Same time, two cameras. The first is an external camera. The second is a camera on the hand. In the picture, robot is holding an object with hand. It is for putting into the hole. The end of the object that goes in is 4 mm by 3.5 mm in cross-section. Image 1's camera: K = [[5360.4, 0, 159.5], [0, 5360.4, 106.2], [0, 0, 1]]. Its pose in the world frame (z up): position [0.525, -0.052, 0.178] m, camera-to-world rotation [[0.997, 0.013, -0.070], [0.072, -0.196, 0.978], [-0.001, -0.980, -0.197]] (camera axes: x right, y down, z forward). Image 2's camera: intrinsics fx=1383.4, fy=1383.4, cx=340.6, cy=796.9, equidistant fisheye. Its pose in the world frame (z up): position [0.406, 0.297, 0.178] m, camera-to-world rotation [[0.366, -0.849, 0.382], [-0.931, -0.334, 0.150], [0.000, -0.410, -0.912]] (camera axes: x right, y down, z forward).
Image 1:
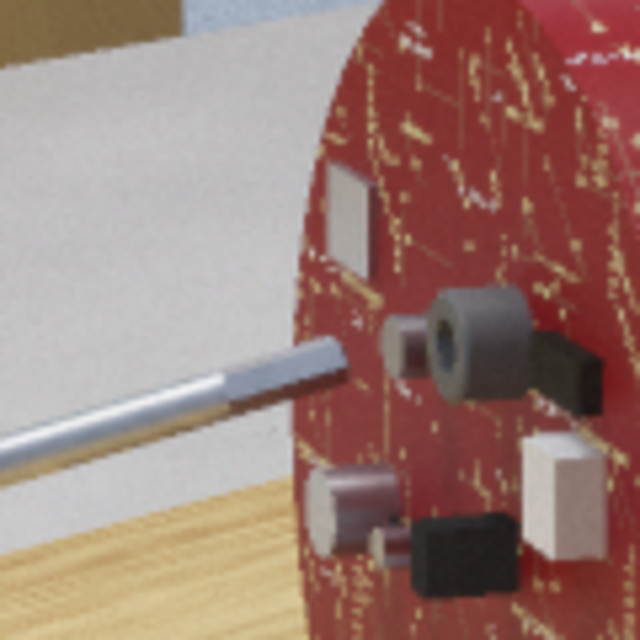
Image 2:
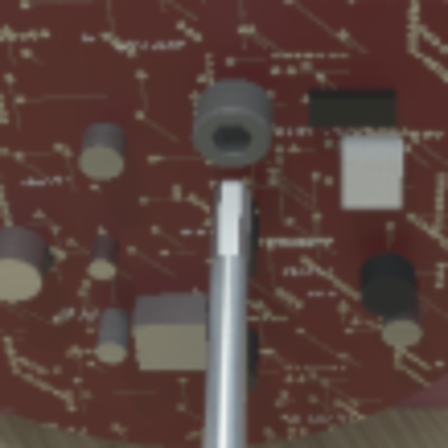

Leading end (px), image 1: (341, 358)
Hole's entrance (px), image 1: (444, 347)
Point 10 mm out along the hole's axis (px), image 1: (323, 356)
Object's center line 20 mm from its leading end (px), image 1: (99, 432)
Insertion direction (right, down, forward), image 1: [0.95, -0.06, 0.29]
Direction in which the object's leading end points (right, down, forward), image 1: [0.93, -0.27, 0.25]
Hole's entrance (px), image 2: (231, 139)
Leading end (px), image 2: (232, 189)
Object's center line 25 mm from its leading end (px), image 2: (225, 387)
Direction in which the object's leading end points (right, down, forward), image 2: [-0.01, -0.98, 0.21]
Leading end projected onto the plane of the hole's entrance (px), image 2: (236, 140)
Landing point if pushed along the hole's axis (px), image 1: (447, 350)
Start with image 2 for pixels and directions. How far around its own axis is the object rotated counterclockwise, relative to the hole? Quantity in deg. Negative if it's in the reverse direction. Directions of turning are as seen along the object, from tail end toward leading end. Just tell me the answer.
0
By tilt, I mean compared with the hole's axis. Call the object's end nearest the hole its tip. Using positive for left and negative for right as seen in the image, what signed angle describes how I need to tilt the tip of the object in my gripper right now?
-2°
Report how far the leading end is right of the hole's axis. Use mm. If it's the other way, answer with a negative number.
0.5
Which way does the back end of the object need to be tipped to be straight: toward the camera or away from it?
The back end needs to be tipped toward the camera.
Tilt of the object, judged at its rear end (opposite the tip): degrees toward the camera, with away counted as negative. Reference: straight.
-12°
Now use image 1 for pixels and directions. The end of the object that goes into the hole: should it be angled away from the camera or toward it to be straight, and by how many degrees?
Away from the camera, 3°
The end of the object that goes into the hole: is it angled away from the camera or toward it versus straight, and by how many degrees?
Toward the camera, 3°
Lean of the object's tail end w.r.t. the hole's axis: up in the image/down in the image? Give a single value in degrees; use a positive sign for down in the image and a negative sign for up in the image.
12
